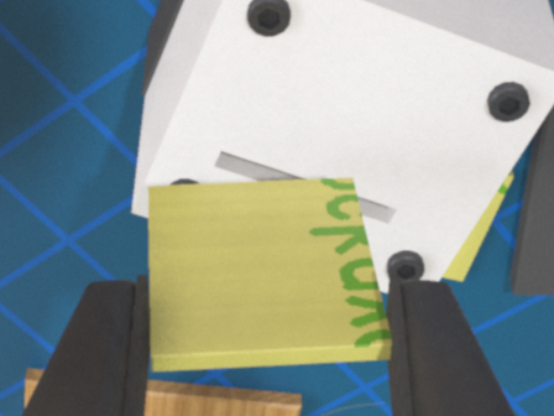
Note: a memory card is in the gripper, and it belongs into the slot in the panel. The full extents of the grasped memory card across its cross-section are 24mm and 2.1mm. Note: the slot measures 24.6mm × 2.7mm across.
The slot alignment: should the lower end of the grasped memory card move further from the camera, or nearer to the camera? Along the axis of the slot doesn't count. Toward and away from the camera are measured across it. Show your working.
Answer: Leading end at (250,188), slot at (306,188)
Gap along the axis ≈ 12.0 mm
Pushed straight in, it lands at (251,129)
Its miss has a component of 59.2 px nearer to the camera
Scale that way ≈ 6.5 px/mm
Offset = 59.2 / 6.5 = 9.1 mm
Answer: Further
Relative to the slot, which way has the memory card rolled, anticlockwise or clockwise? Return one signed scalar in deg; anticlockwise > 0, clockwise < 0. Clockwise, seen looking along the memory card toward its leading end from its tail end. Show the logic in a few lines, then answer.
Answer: Across its leading end, its midline runs from (148,193) to (352,184)
Matched to the slot, that would run from (154,158) to (343,216)
So it's rolled about 22° anticlockwise
Answer: 22
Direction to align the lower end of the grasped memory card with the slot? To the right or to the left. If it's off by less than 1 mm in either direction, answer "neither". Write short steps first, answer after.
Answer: Leading end at (250,188), slot at (306,188)
Gap along the axis ≈ 12.0 mm
Pushed straight in, it lands at (251,129)
Its miss has a component of 54.4 px to the left
Scale that way ≈ 7.94 px/mm
Offset = 54.4 / 7.94 = 6.9 mm
Answer: Right
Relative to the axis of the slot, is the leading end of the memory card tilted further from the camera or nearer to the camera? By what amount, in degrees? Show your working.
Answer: Leading end at (250,188)
30 mm back along its center line: (270,346)
If it were straight, that would be at (248,367)
The difference has a component of 19.6 px nearer to the camera
At about 7.14 px/mm, that's 19.6 / 7.14 = 2.7 mm
Its tail end leans asin(2.7 / 30) = 5° that way, so its leading end points further from the camera
Answer: Further, 5°
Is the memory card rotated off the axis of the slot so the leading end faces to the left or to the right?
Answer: Left
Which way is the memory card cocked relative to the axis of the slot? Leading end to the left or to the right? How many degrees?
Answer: Left, 4°
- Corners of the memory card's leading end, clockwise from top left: (148,185), (352,176), (352,191), (149,200)
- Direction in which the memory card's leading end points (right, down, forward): [-0.08, -0.61, 0.79]
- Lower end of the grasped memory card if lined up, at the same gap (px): (308,247)
